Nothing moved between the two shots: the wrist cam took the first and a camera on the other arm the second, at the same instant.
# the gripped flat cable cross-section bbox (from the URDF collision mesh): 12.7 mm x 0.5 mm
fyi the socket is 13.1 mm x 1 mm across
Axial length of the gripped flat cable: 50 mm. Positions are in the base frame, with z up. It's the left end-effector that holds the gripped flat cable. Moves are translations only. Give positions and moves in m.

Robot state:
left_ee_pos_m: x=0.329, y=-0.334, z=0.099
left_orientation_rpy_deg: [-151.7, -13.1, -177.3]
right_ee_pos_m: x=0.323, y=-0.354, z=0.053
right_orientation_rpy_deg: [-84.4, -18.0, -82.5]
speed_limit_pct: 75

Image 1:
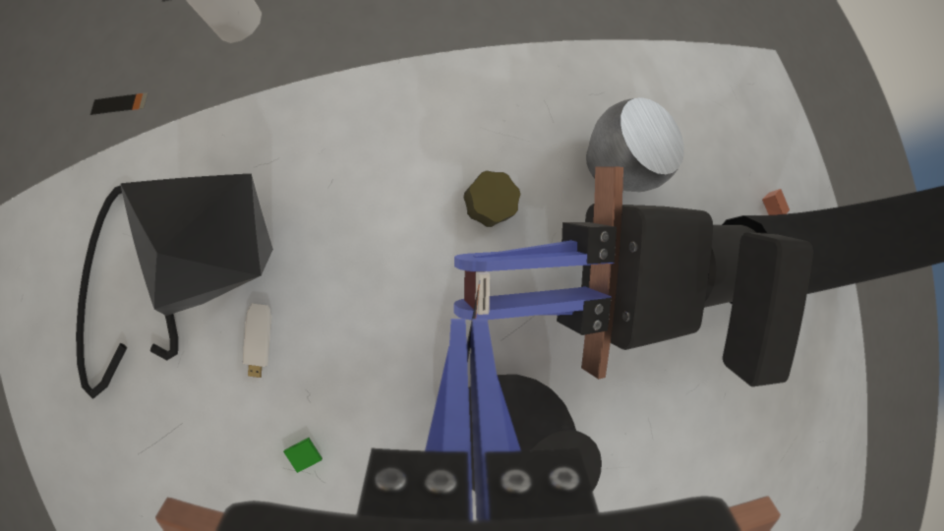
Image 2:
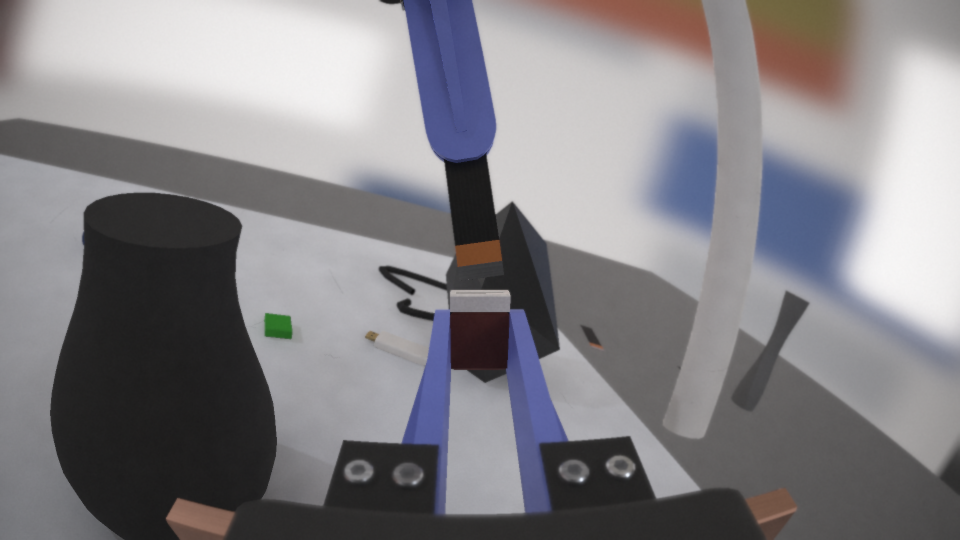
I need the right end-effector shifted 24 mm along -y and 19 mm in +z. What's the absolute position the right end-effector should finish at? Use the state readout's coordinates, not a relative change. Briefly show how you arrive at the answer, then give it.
Now at x=0.323, y=-0.354, z=0.053
Move by x=0.000, y=-0.024, z=0.019
x: 0.323 + 0.000 = 0.323
y: -0.354 - 0.024 = -0.378
z: 0.053 + 0.019 = 0.072
Final answer: x=0.323, y=-0.378, z=0.072
